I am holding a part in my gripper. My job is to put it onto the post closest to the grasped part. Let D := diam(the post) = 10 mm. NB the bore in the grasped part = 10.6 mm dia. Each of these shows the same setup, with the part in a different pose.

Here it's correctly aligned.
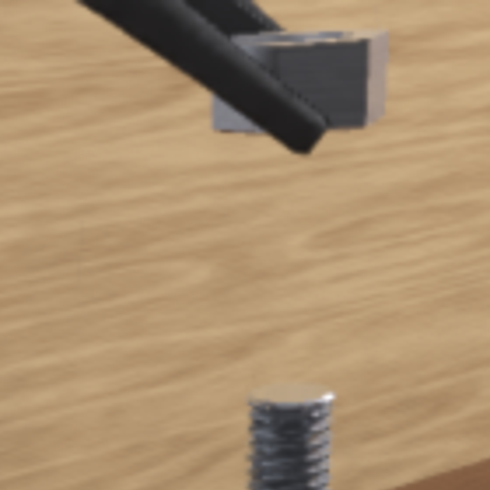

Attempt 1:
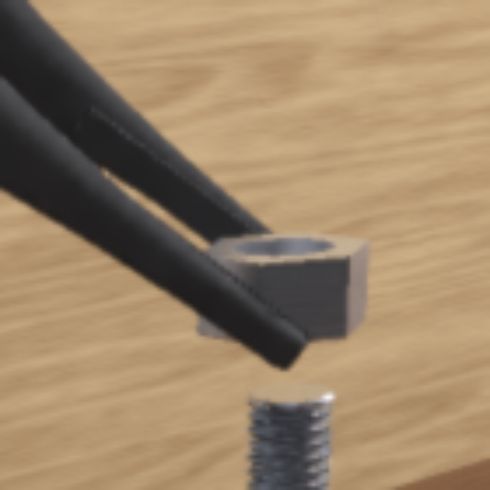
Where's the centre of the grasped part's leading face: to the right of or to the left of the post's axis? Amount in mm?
left, 1 mm

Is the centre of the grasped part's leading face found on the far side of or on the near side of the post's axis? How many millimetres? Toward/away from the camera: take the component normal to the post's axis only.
near side, 5 mm

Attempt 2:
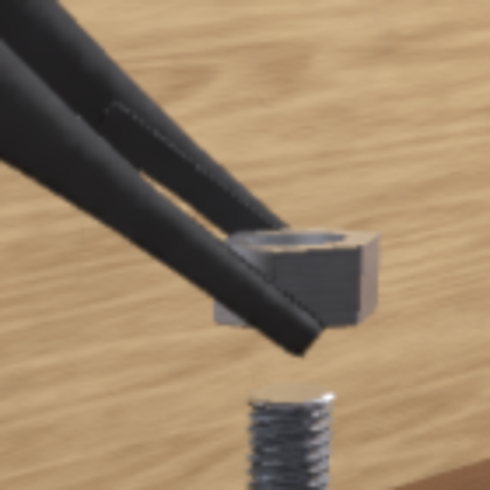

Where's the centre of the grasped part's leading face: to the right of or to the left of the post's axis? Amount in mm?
0 mm

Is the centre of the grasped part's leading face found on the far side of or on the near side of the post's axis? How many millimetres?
far side, 3 mm

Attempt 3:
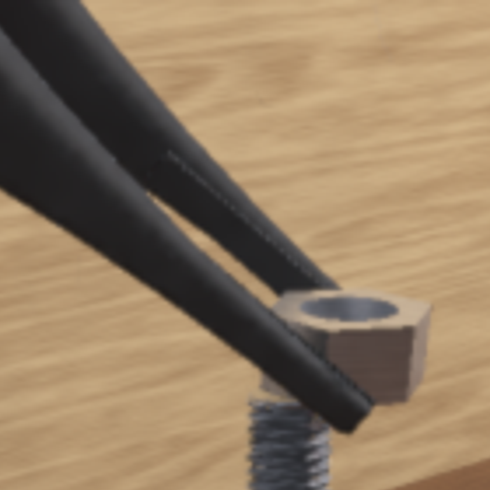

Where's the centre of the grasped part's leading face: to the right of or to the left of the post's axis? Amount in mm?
right, 6 mm

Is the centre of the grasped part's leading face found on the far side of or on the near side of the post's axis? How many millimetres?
near side, 1 mm

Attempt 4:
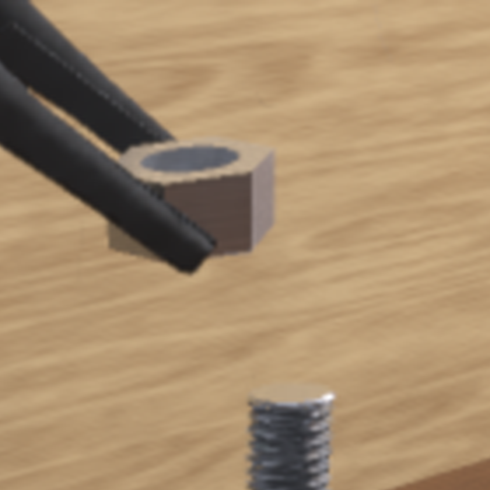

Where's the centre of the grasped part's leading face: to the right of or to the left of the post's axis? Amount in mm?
left, 11 mm

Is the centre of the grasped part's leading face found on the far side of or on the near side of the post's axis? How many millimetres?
far side, 2 mm

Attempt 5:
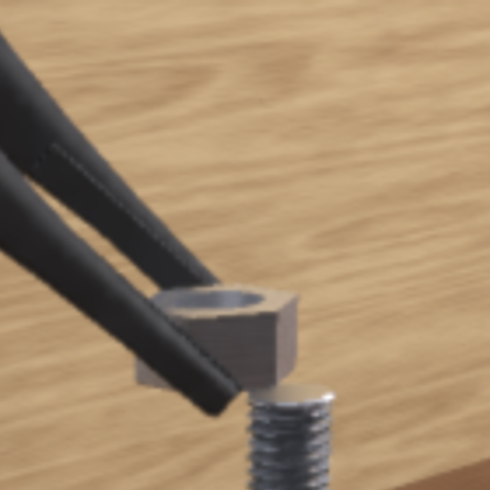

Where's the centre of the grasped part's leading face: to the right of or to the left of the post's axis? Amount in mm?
left, 8 mm

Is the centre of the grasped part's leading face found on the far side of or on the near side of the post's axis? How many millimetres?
far side, 2 mm

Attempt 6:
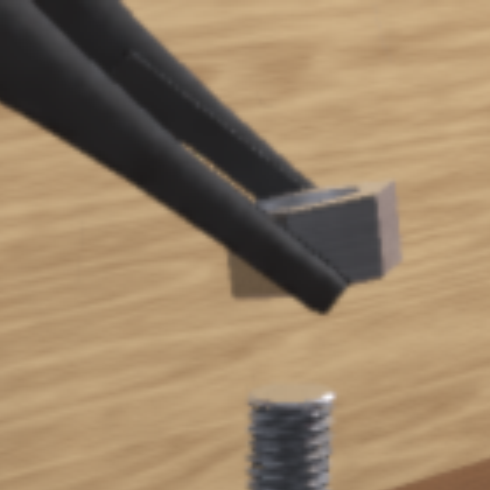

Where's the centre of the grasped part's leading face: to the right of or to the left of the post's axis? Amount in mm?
right, 2 mm

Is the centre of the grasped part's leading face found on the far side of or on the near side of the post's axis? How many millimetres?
near side, 4 mm

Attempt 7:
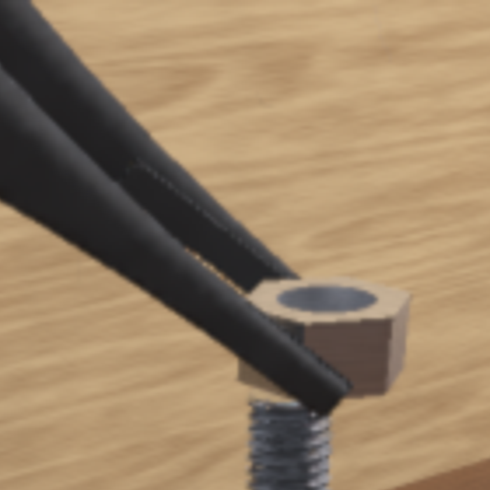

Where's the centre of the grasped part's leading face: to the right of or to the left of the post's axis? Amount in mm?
right, 3 mm

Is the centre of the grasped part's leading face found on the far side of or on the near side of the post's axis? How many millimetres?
near side, 4 mm
